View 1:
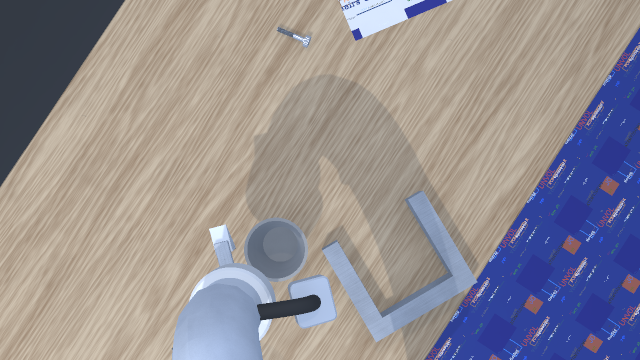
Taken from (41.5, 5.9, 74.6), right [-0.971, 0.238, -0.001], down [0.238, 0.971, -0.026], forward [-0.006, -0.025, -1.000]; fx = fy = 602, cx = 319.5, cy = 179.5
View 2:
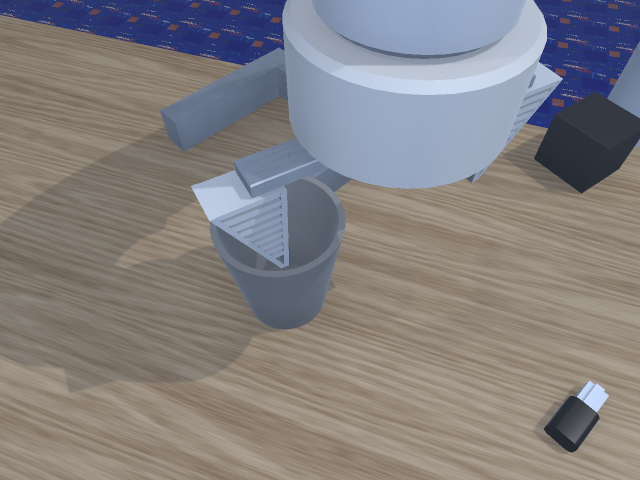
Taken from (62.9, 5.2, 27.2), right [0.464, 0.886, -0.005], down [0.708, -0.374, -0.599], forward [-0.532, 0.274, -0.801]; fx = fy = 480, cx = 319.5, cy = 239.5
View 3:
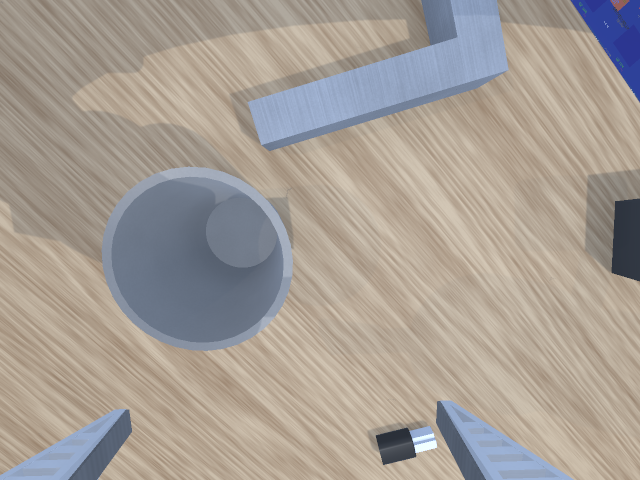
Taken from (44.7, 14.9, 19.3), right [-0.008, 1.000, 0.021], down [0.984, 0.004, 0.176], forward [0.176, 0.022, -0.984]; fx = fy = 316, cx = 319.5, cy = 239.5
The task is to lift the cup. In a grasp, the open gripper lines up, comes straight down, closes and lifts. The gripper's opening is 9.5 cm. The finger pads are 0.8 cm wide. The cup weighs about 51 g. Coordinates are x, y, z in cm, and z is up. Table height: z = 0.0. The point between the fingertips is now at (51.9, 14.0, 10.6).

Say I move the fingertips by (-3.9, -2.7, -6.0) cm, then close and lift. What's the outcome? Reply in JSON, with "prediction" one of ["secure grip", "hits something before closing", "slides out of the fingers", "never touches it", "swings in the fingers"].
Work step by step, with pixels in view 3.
Open fingertips: (137, 254) and (338, 250)
Their height above the table: 4.6 cm
Way in: clear.
The fingers overlap it by 3.1 cm from their tips.
Width at the pads: 6.9 cm
Once gripped, the pads press on it about 10° from head-on.
Weight: about 51 g
Center of mass: (227, 243), 0.3 cm horizontally from the middle of where it's gripped
The pads can hold that.
Answer: {"prediction": "secure grip"}
